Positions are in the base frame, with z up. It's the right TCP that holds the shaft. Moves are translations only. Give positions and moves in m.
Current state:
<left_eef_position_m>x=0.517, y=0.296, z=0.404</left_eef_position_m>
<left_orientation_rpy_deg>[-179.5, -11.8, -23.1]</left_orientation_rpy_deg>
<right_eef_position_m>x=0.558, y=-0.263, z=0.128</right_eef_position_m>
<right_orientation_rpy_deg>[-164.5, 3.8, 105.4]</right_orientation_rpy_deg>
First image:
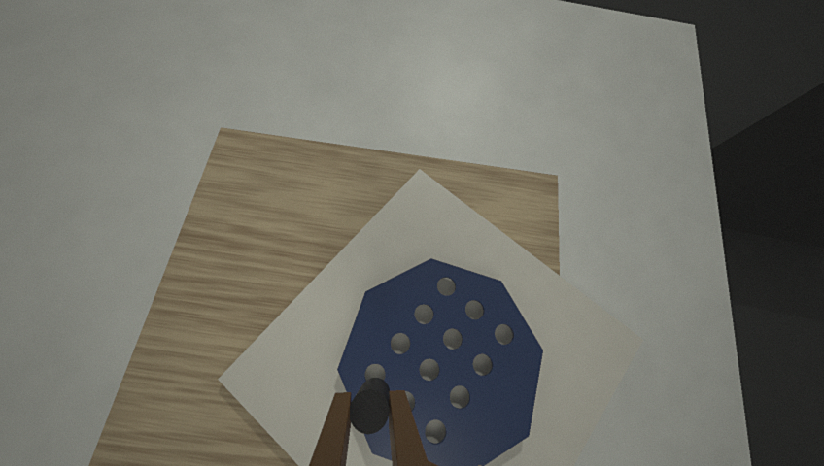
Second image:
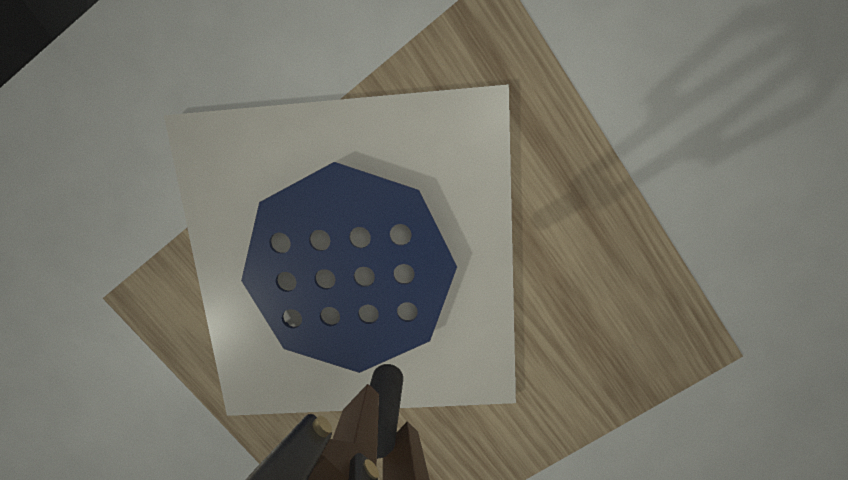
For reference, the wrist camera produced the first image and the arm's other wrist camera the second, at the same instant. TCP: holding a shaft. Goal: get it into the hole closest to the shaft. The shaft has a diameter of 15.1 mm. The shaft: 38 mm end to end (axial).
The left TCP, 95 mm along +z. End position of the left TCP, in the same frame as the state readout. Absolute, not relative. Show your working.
Now at x=0.517, y=0.296, z=0.404
Move by x=0.000, y=0.000, z=0.095
x: 0.517 + 0.000 = 0.517
y: 0.296 + 0.000 = 0.296
z: 0.404 + 0.095 = 0.499
Final answer: x=0.517, y=0.296, z=0.499
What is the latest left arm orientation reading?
[-179.5, -11.8, -23.1]
